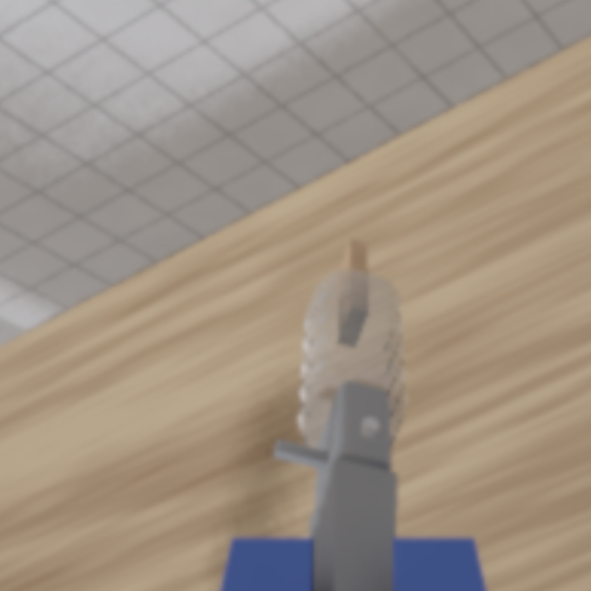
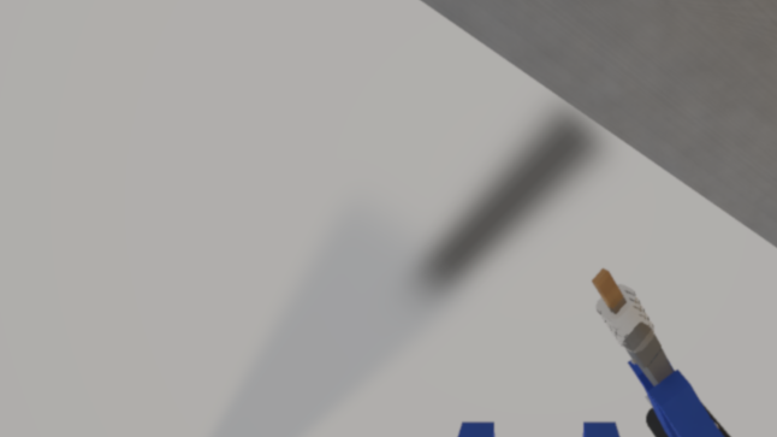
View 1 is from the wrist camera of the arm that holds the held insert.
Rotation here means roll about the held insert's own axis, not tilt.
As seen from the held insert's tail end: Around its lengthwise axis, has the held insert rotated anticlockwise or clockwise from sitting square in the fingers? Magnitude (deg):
clockwise, 17°

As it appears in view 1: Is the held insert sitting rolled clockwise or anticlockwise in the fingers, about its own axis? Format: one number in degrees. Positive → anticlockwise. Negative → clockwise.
-17

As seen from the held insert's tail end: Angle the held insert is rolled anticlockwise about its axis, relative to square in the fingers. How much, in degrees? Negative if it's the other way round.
-17
